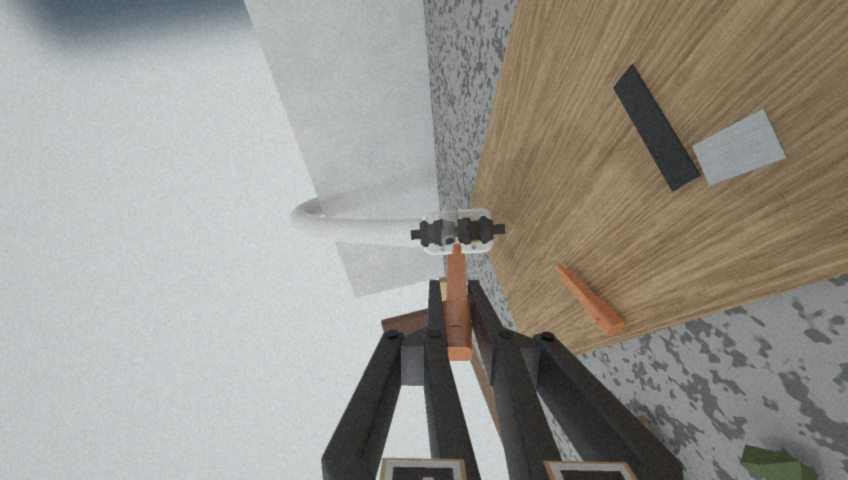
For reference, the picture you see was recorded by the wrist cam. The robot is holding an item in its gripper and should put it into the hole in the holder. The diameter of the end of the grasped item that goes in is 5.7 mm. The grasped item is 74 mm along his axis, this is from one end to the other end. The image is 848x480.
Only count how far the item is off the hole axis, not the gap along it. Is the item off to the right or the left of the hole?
It's off to the right.
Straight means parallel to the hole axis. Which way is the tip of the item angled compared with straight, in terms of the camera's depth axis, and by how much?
Toward the camera, 3°
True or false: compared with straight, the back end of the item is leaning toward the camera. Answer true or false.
false
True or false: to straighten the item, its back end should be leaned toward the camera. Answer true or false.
true
